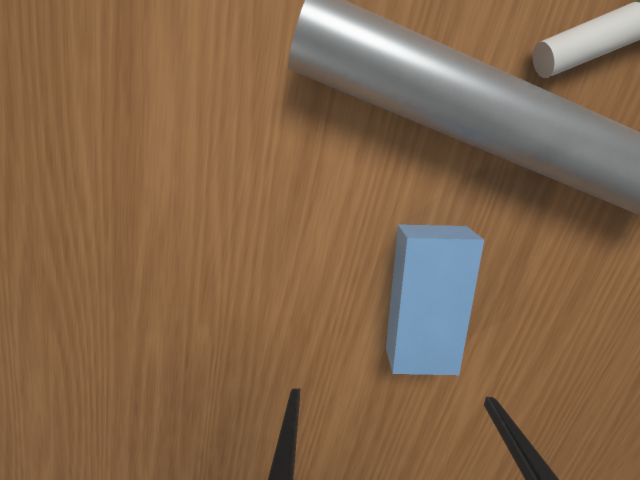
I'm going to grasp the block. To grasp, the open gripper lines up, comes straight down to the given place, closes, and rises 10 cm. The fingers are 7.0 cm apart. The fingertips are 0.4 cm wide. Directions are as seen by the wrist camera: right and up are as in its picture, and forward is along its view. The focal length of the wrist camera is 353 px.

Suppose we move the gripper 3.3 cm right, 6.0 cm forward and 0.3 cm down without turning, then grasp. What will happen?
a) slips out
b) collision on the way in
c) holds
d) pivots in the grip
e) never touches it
e

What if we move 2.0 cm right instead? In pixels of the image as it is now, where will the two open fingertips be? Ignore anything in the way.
(353, 392) and (537, 400)

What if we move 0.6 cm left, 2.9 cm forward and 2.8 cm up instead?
(291, 304) and (443, 311)
